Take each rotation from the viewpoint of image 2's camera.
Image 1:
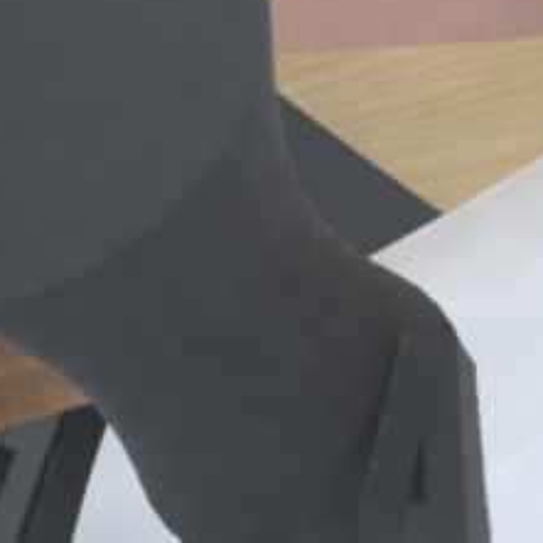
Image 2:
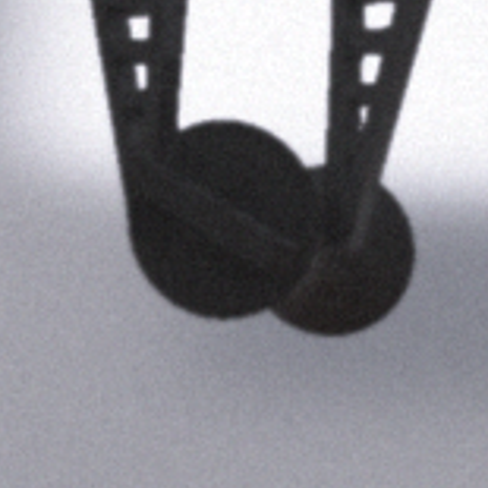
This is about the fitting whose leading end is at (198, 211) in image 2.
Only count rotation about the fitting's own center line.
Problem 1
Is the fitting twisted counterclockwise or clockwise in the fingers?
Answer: Clockwise
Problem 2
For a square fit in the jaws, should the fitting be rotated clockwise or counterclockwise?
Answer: Counterclockwise
